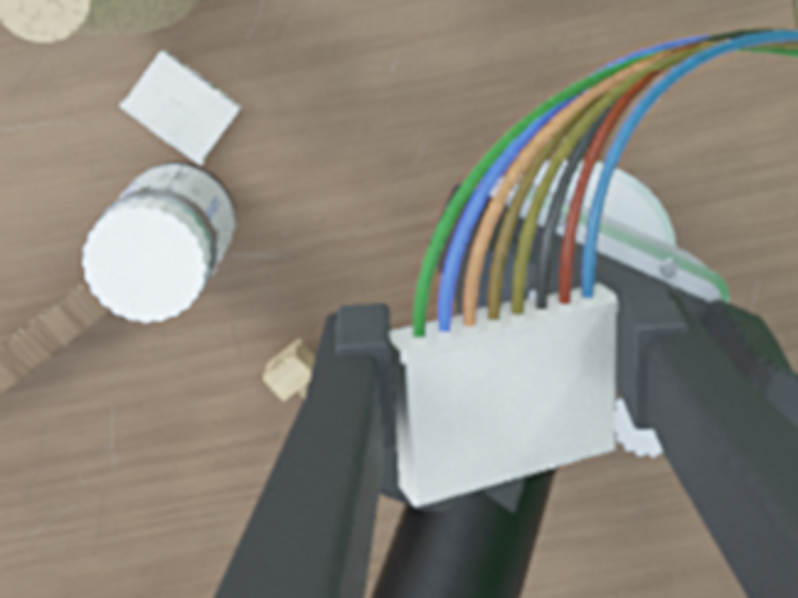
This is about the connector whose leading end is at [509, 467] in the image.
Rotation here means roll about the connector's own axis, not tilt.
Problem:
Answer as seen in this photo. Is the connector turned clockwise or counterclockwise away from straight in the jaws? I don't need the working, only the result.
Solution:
Counterclockwise

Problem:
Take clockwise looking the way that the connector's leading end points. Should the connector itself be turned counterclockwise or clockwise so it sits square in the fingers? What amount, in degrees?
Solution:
21° clockwise

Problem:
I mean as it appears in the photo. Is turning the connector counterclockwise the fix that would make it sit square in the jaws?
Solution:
No
